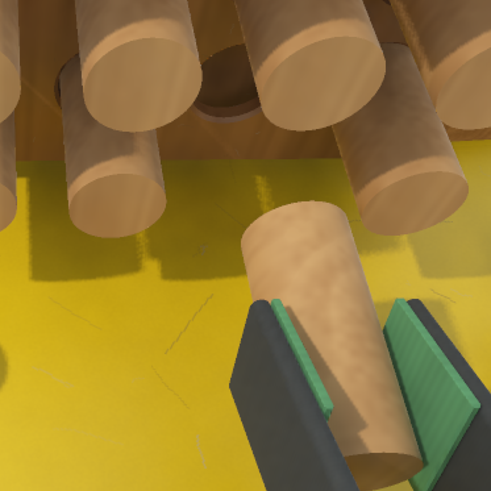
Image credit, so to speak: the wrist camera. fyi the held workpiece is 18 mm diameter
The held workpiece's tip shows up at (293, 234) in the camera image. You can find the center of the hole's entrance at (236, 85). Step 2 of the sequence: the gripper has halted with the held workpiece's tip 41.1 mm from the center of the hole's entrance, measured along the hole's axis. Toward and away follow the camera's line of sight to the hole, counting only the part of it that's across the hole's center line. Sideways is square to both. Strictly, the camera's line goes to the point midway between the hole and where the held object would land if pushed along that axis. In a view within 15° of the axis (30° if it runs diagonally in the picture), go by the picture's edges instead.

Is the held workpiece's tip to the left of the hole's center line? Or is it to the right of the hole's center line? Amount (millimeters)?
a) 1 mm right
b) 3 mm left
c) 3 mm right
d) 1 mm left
c

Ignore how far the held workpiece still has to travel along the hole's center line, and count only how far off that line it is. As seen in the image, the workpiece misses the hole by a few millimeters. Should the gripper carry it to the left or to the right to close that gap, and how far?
To the left, 3 mm

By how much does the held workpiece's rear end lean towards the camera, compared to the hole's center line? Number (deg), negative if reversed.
0

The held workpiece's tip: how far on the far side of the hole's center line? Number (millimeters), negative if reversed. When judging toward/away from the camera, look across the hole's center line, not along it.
-1

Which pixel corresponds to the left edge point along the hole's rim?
(191, 101)

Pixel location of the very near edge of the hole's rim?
(227, 50)

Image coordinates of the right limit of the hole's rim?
(284, 68)

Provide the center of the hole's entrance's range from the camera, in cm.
17.1 cm

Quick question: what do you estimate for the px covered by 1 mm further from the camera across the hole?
3.6

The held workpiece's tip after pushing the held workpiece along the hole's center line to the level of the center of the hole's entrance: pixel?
(252, 76)

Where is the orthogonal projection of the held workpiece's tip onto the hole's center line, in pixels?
(274, 243)
